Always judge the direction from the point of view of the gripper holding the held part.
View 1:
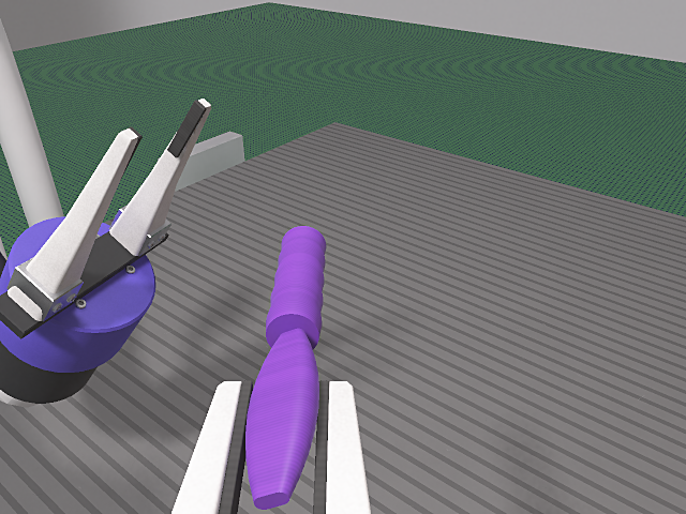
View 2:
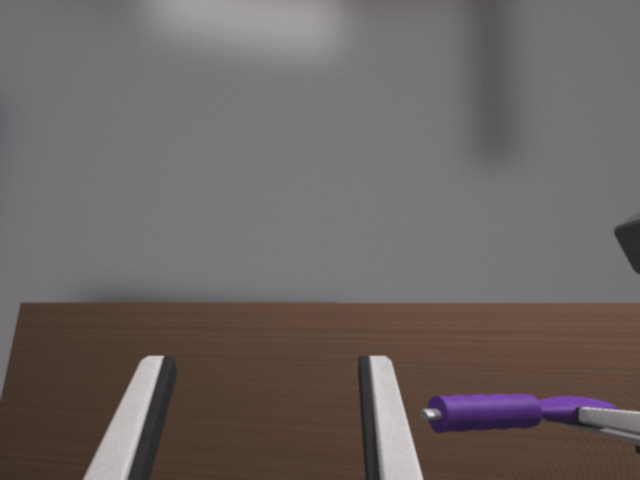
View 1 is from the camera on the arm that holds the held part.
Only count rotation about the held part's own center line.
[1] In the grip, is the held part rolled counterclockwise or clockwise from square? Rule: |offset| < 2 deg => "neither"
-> Counterclockwise
